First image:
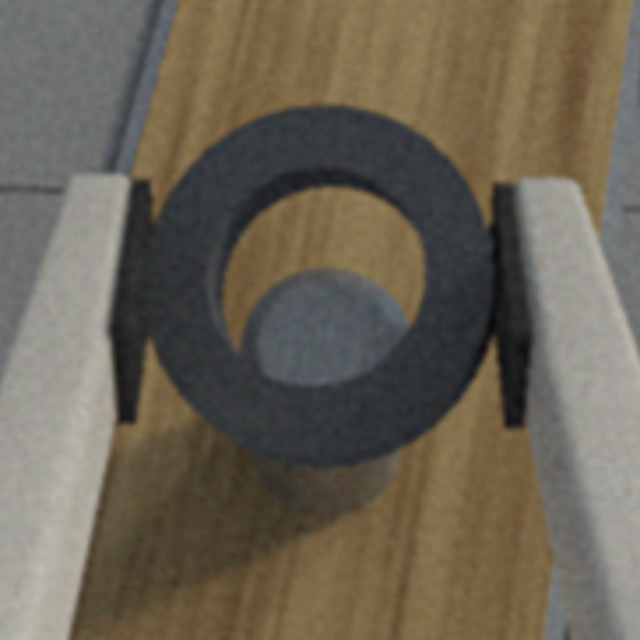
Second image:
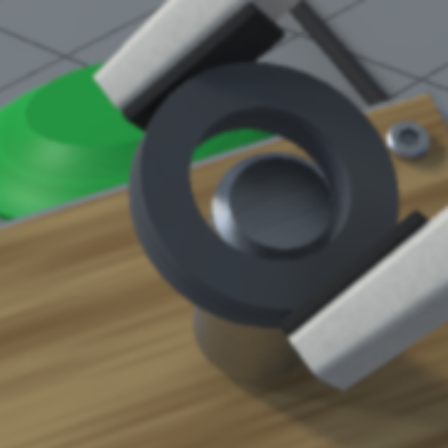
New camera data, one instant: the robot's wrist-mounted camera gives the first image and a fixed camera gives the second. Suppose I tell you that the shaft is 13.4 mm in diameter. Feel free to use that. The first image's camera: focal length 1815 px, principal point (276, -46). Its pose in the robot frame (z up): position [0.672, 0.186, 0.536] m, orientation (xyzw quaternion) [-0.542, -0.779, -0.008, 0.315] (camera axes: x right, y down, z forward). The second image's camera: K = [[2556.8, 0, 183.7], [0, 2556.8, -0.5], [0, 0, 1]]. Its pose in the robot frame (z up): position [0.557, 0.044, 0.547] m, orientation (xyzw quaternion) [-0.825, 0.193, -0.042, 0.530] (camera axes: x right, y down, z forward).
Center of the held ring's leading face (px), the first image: (326, 291)
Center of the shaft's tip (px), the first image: (327, 345)
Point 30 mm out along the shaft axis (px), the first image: (329, 192)
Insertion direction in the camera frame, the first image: [0.02, 0.50, 0.87]
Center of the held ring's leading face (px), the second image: (256, 204)
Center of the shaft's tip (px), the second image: (280, 202)
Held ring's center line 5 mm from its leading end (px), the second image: (270, 183)
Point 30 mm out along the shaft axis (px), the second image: (317, 35)
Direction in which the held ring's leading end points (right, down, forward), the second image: [-0.25, 0.47, 0.85]
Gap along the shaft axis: 2.7 mm
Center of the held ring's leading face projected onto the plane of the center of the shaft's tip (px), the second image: (253, 217)
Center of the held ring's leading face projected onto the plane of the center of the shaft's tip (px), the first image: (326, 302)

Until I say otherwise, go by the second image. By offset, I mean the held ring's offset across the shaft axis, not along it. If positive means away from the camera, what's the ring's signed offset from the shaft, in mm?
-2.4 mm

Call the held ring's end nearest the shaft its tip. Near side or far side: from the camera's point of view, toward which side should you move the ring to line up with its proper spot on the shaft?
Far side

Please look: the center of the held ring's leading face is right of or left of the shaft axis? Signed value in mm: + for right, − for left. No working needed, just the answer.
-2.3

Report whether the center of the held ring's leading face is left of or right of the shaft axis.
Left

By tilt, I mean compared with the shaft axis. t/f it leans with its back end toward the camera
true

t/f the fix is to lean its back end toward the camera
false
